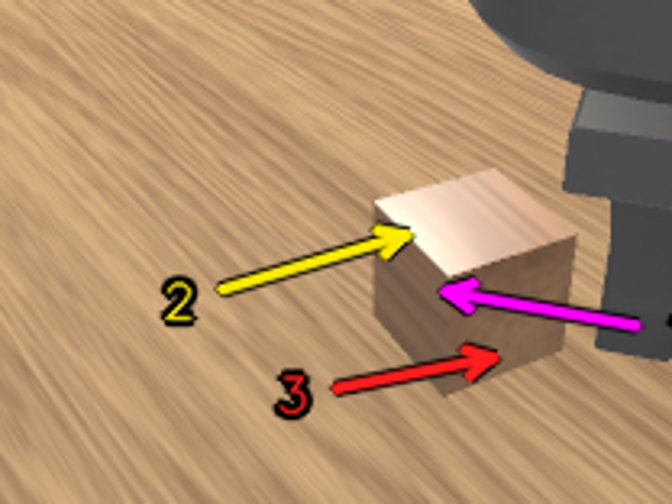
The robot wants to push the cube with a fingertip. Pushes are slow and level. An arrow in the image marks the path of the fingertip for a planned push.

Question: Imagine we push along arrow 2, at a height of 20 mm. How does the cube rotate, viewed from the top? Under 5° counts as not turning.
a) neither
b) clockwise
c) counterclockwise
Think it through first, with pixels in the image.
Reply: The push goes from [222, 289] to [405, 234].
In the image, it goes mostly right.
The center of mass is at [469, 277]. Projected to the push's height, it's at [472, 241].
The push's line passes above the center of mass.
Pushing right, above the center of mass, turns it clockwise.
Answer: b
